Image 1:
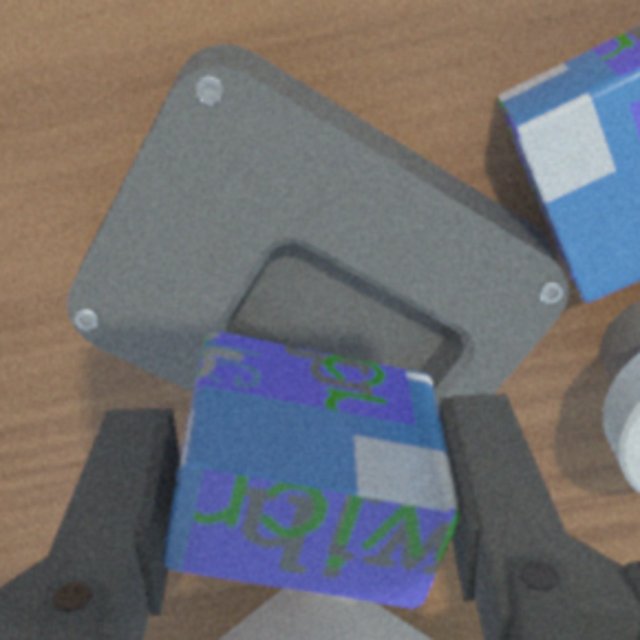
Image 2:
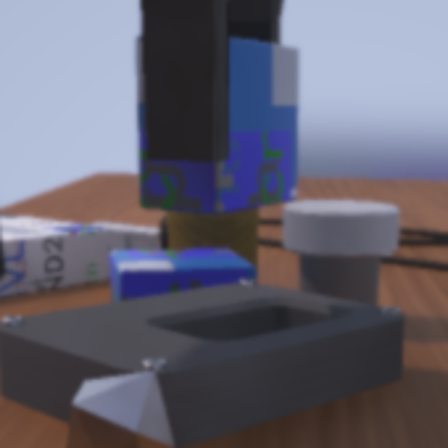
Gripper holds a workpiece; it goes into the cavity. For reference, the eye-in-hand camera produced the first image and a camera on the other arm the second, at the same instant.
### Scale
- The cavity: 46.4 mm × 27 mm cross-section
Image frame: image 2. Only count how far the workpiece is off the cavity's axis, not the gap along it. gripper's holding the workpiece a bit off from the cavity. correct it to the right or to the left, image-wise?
to the right
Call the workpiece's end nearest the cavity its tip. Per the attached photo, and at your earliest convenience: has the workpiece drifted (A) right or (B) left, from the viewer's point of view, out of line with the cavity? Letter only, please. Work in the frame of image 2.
B
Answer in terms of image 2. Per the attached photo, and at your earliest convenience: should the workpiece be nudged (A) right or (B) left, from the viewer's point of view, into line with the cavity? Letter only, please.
A
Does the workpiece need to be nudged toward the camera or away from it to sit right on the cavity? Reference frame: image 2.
Away from it
